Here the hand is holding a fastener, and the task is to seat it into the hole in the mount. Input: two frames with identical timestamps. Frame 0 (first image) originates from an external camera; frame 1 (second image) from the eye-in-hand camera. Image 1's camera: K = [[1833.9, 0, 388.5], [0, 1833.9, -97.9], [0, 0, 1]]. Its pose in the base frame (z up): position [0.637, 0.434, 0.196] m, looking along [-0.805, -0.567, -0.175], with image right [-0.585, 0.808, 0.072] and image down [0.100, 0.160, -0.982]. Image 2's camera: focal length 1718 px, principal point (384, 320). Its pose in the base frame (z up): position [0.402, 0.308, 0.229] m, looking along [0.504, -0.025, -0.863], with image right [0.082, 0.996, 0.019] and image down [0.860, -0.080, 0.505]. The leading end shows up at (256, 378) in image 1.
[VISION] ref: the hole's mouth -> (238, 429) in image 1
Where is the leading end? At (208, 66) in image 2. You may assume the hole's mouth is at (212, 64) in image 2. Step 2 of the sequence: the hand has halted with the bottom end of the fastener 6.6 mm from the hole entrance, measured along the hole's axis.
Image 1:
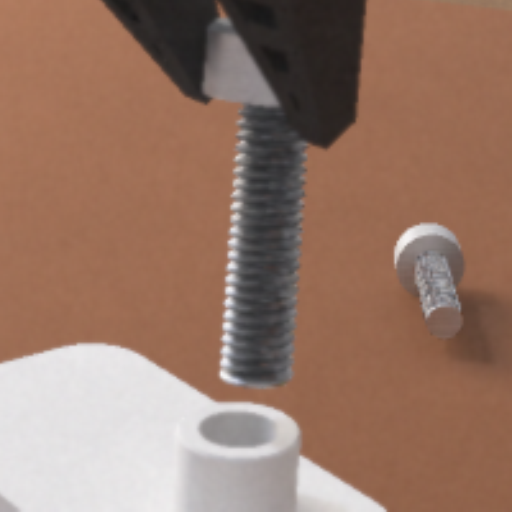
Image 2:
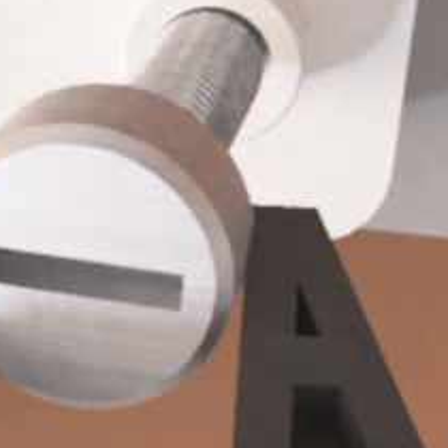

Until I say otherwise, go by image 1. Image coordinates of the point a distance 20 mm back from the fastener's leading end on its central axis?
(266, 229)
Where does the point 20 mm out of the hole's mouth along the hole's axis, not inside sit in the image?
(247, 286)
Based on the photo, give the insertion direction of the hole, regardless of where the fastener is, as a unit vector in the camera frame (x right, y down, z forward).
[-0.07, 0.98, 0.17]
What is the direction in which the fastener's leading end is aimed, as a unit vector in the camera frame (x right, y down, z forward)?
[-0.07, 1.00, 0.03]
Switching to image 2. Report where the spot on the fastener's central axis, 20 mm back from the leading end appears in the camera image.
(163, 138)
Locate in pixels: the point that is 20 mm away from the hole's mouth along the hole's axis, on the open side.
(195, 157)
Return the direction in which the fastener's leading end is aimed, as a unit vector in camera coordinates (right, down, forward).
[0.08, -0.41, 0.91]
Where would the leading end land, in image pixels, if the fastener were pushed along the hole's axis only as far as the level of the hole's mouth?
(213, 38)
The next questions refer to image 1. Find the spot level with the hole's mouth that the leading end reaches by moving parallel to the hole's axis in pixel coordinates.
(253, 424)
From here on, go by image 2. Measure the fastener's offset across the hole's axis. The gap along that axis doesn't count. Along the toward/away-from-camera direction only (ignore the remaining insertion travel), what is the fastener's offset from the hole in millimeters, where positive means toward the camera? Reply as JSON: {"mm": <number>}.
{"mm": 2.4}
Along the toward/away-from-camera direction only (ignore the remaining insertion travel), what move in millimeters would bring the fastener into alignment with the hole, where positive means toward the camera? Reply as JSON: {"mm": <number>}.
{"mm": -2.4}
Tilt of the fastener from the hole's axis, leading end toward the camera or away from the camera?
away
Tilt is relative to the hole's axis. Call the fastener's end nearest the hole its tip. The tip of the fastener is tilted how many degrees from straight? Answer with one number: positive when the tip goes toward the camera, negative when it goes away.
-5°
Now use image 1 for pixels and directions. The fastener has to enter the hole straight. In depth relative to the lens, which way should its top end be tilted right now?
Toward the lens
